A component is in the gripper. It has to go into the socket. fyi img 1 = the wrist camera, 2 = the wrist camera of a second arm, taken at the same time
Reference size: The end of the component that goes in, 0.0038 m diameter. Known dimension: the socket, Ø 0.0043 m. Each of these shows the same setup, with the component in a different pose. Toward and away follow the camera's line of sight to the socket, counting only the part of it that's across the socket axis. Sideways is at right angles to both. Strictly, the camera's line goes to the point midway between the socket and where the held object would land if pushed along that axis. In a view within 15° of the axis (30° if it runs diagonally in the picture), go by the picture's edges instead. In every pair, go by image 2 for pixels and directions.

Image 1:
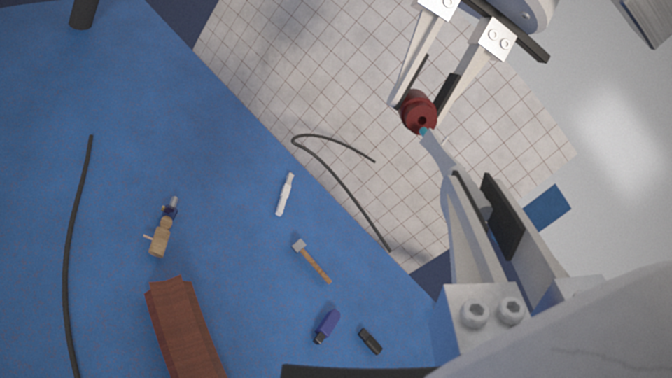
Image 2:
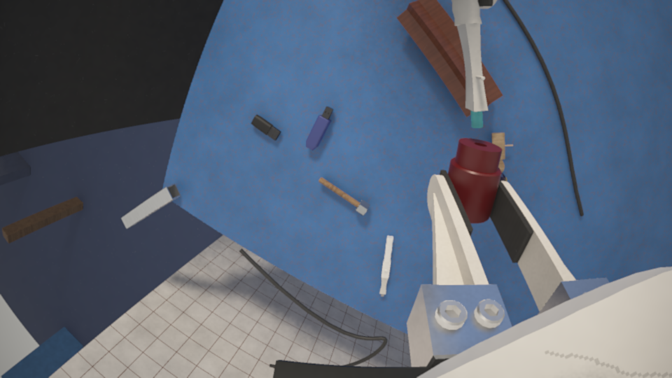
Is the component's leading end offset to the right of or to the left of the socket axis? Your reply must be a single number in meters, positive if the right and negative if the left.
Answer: -0.0021
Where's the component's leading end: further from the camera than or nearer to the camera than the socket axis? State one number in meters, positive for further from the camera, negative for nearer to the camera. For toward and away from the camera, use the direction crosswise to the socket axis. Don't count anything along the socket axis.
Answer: 0.0020
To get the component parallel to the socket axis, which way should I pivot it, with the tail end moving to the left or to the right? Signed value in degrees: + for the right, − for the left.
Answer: 12
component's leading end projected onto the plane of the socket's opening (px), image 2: [474, 141]

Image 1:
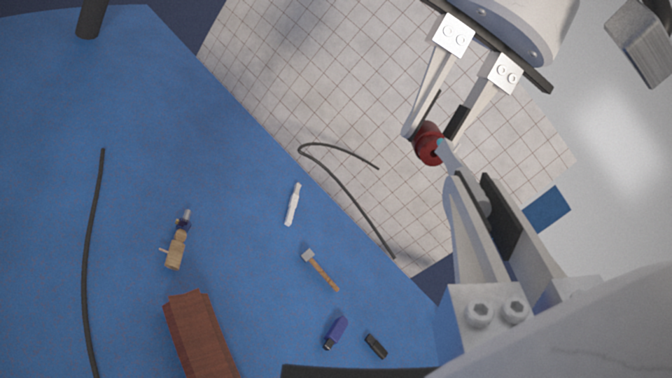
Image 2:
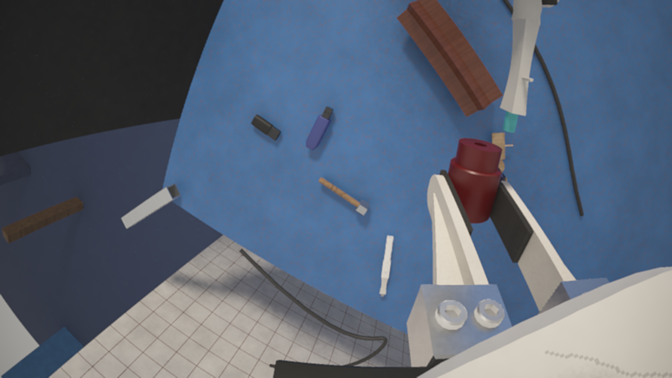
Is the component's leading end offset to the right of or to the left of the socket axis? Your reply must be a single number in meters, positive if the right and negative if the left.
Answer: 0.0078
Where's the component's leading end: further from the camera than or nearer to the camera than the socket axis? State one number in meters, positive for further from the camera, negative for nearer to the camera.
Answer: -0.0055
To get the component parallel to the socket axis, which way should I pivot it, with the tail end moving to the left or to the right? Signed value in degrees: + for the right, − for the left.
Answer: -1
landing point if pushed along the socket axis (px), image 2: [503, 154]

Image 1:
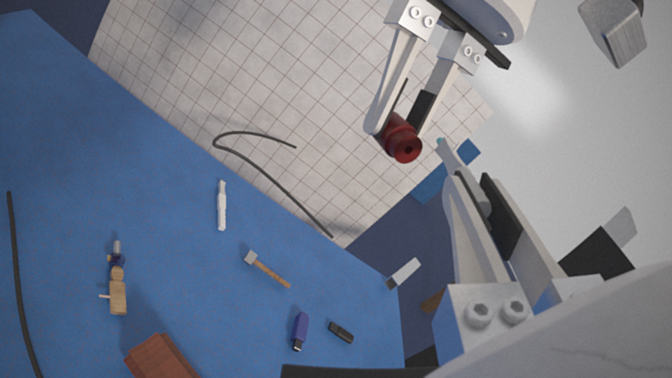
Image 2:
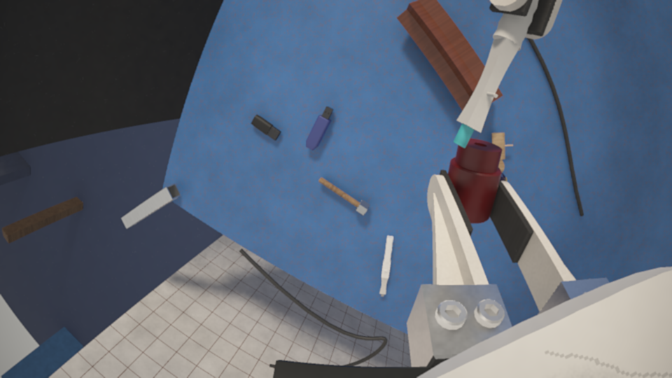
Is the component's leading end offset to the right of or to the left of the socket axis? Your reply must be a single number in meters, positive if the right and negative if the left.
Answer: -0.0064
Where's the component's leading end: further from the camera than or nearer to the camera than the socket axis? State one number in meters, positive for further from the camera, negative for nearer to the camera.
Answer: -0.0142
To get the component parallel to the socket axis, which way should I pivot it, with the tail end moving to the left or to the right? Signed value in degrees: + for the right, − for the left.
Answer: -16
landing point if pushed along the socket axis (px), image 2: [458, 150]

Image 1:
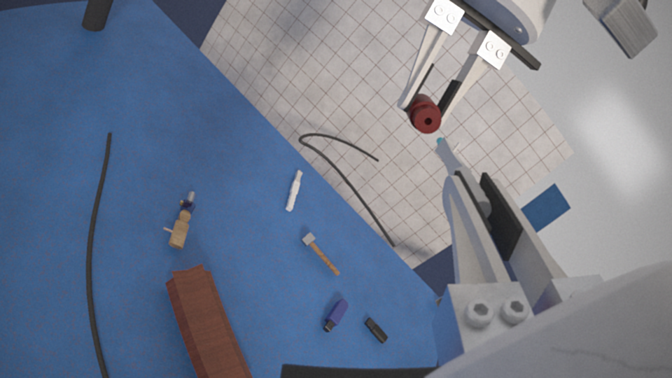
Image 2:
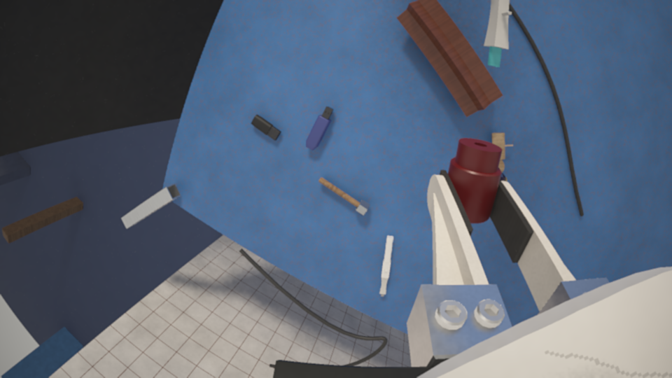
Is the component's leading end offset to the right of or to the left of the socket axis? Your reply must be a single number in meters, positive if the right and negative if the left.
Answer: 0.0000
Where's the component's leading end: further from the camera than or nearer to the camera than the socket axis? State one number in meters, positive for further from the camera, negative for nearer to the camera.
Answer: 0.0000
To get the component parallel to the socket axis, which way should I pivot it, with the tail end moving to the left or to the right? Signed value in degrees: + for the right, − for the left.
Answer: 0
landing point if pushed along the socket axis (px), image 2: [480, 144]
